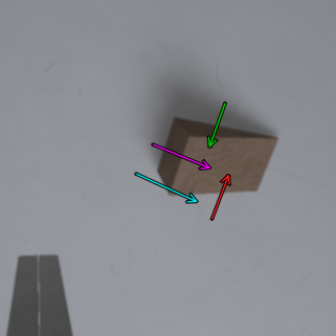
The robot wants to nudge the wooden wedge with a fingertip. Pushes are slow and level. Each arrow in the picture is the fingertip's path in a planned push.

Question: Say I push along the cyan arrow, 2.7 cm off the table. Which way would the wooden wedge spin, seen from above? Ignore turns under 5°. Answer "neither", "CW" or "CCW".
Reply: CCW
